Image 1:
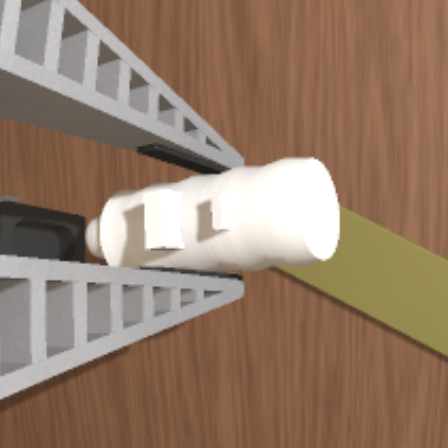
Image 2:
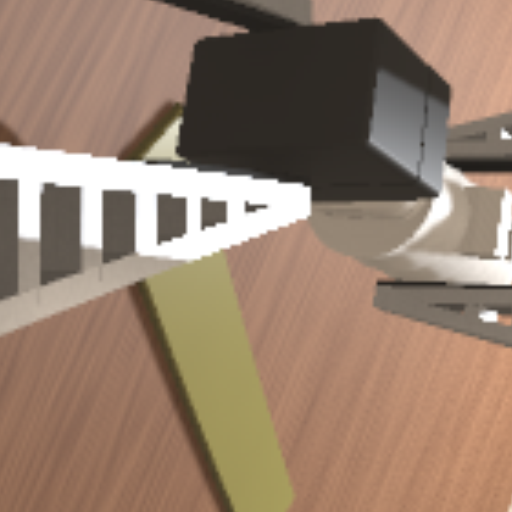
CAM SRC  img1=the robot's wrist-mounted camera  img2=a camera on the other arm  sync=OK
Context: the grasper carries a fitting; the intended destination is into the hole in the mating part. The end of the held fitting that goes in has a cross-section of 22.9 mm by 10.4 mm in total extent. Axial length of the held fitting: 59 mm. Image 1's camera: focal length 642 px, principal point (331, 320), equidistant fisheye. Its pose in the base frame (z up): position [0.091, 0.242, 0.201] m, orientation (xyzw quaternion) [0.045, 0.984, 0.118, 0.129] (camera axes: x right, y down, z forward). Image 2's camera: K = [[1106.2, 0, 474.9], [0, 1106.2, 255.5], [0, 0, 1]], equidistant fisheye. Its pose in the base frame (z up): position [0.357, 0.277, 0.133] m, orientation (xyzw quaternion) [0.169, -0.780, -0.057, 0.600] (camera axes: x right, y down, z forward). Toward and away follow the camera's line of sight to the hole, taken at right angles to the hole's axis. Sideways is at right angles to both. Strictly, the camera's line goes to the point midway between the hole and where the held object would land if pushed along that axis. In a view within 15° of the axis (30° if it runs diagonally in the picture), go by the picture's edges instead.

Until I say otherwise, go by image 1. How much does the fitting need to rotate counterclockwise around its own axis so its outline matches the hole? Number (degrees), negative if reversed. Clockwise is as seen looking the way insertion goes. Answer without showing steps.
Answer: -4

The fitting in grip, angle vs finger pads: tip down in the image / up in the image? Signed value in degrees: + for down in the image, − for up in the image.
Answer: +3

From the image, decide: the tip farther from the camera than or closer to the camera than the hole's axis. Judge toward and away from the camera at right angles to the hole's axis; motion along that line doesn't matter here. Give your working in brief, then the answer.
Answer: Image 1: tip at (114, 239), hole at (45, 241)
Image 2: tip at (351, 180), hole at (354, 144)
Let g be the gap along the axis, d the offset away from image 1's camera, and s the offset downward in image 1
s ≈ 2.0 mm
In image 1 it looks 18.3 mm out along the axis: 0.66 g + 0.75 d - 0.01 s = 18.3
In image 2 it looks 3.0 mm out along the axis: 0.56 g - 0.77 d + 0.3 s = 3.0
Solving: g = 17.1 mm, d = 9.3 mm
Answer: farther

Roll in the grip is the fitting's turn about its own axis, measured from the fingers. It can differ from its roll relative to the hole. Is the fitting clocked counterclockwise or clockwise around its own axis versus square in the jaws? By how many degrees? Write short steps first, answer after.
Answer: Across its tip, its midline runs from (113, 220) to (115, 258)
Square in the fingers, that would run from (113, 220) to (114, 258)
So it's rolled about 2° counterclockwise
Answer: counterclockwise, 2°

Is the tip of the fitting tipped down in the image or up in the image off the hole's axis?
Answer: down

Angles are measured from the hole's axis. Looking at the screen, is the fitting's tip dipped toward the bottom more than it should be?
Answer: Yes
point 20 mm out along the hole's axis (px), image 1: (96, 234)
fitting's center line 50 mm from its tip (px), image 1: (283, 213)
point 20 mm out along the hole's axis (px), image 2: (408, 183)
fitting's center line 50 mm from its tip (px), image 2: (457, 244)
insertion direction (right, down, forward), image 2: [-0.36, -0.24, -0.90]
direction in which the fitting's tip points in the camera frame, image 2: [-0.35, -0.21, -0.92]
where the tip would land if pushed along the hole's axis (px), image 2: (300, 147)
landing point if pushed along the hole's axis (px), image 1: (70, 245)
